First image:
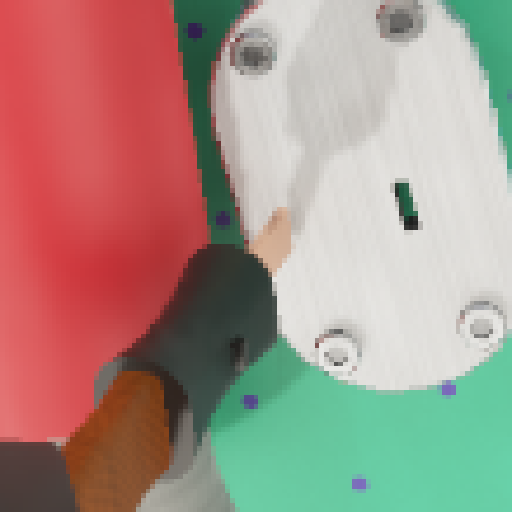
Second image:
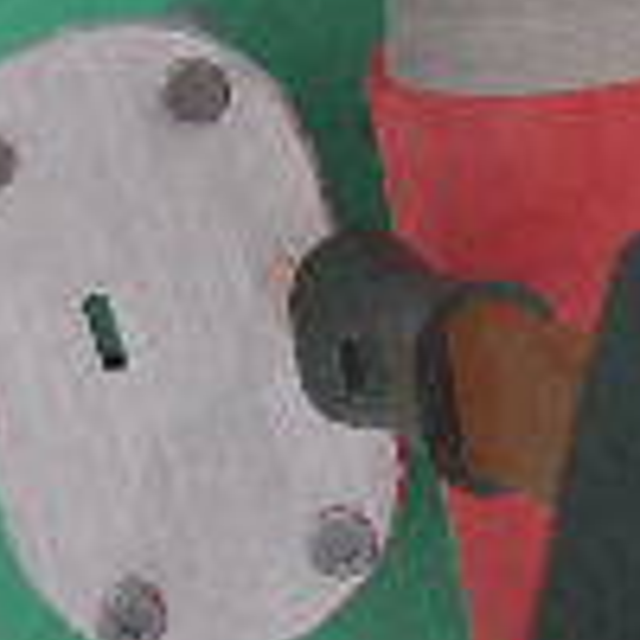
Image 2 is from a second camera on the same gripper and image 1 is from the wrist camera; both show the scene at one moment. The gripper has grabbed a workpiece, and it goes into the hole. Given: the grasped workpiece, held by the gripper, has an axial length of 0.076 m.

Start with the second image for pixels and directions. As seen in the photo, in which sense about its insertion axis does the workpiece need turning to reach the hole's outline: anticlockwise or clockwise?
anticlockwise
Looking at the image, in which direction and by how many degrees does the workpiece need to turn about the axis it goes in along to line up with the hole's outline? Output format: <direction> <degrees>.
counterclockwise 11
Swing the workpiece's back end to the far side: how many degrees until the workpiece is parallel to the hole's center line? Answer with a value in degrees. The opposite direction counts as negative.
5
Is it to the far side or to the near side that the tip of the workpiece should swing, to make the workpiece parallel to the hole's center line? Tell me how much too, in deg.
near side, 5°
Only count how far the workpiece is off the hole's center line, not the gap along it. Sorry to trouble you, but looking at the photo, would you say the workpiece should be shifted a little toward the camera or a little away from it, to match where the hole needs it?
away
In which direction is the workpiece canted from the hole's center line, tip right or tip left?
left
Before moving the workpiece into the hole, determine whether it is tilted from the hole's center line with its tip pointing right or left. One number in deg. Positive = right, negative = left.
-15
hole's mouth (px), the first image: x=406, y=205
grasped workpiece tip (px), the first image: x=285, y=228
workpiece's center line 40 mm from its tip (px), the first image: x=112, y=463
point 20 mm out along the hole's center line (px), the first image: x=400, y=291
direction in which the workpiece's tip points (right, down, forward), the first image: [0.45, -0.37, 0.81]
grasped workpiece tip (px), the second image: x=282, y=290
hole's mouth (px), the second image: x=105, y=332
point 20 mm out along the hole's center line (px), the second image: x=112, y=445
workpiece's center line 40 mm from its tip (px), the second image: x=540, y=409
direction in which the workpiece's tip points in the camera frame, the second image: [-0.39, 0.04, 0.92]
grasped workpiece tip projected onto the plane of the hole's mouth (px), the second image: x=280, y=284
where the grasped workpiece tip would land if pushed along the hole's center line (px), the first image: x=286, y=223
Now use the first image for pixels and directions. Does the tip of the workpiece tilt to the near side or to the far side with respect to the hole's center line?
near side
